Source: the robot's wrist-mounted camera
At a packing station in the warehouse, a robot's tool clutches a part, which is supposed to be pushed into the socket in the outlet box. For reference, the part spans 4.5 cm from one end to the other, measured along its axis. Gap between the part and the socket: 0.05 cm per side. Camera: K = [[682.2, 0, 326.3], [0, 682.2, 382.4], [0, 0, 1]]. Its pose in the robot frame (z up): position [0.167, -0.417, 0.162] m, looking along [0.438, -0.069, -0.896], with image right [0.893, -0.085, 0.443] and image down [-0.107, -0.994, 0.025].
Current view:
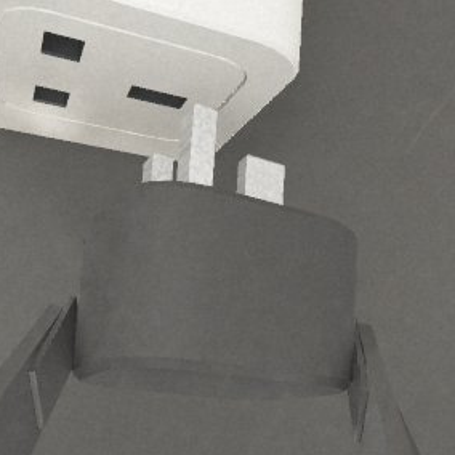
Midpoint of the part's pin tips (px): (226, 151)
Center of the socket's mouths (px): (114, 87)
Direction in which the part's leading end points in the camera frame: [0.05, -0.99, 0.11]
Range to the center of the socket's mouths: 13.6 cm
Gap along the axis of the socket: 7.2 mm
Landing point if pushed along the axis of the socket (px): (228, 113)
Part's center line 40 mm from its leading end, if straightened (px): (214, 363)
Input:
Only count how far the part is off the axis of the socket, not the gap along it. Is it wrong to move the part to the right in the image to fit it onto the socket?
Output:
Yes
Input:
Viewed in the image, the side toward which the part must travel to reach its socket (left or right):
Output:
Left
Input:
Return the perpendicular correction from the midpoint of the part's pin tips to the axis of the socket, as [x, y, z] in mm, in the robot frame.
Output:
[-20.5, 3.2, -0.5]
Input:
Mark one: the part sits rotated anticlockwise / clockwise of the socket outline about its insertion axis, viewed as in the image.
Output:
clockwise
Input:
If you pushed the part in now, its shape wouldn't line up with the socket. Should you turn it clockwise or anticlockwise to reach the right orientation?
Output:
Turn it anticlockwise.
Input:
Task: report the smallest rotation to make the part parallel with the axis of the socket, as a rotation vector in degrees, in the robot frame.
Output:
[6, -1, 3]
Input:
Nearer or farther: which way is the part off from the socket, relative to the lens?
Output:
Farther
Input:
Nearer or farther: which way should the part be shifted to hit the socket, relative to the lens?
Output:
Nearer
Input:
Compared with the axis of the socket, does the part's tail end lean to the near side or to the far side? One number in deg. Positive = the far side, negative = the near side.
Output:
-7
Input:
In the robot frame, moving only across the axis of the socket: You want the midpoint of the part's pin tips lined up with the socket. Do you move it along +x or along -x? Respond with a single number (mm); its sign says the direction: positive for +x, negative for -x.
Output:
-20.5
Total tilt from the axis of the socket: 7°
